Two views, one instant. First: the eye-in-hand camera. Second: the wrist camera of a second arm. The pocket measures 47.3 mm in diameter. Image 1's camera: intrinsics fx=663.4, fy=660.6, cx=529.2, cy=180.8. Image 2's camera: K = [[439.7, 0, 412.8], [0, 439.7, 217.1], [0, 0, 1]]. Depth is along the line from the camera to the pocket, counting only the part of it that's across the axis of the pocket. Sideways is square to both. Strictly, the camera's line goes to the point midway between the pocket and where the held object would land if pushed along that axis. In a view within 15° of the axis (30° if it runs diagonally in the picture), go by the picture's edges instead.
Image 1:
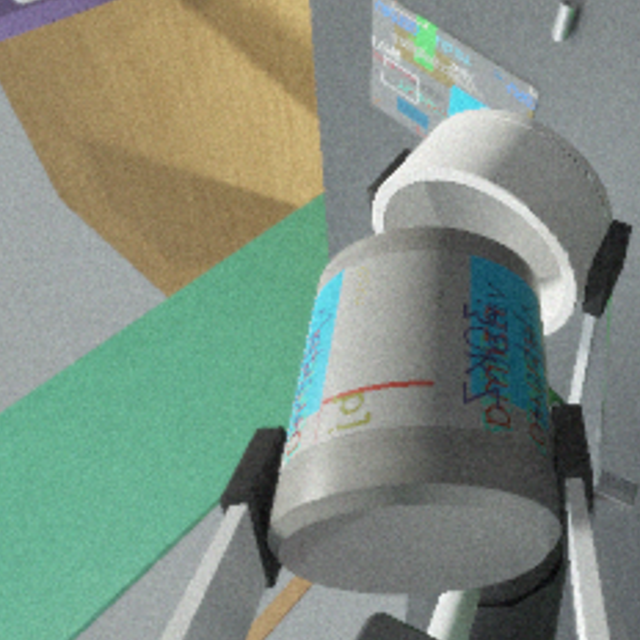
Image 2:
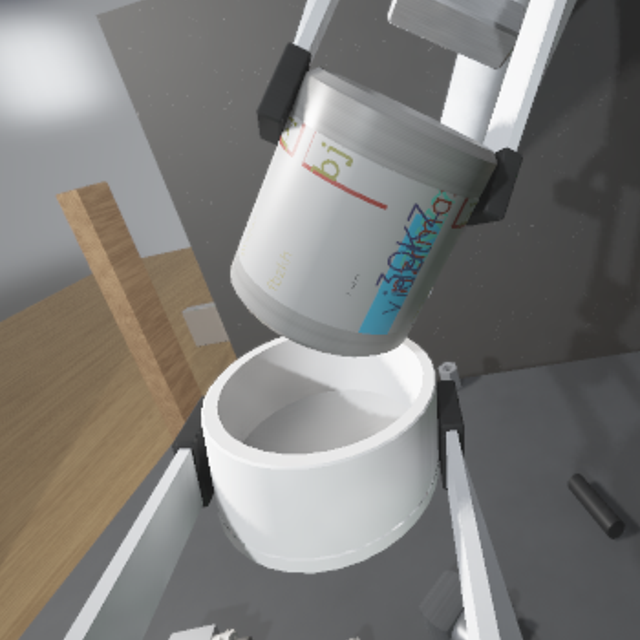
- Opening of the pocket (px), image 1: (469, 260)
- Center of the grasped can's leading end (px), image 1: (431, 291)
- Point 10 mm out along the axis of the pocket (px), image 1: (448, 290)
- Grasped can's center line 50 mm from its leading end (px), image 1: (417, 554)
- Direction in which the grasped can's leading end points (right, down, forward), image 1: [-0.06, -0.69, 0.72]
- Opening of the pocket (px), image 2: (324, 378)
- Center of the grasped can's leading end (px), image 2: (322, 300)
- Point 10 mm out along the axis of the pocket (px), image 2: (320, 340)
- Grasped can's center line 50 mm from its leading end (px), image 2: (408, 110)
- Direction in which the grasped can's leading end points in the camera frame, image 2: [-0.43, 0.87, 0.24]
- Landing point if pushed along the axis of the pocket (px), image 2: (328, 361)
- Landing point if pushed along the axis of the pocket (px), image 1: (469, 239)
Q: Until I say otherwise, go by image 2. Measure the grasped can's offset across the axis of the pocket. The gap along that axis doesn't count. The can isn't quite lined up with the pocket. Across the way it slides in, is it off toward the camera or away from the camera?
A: away
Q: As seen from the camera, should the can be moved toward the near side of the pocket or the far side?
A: near
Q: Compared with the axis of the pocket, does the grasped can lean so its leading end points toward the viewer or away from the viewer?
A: Away
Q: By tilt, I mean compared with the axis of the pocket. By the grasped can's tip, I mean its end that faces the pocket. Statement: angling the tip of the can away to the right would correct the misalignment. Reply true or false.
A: true
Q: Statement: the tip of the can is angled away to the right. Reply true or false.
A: false
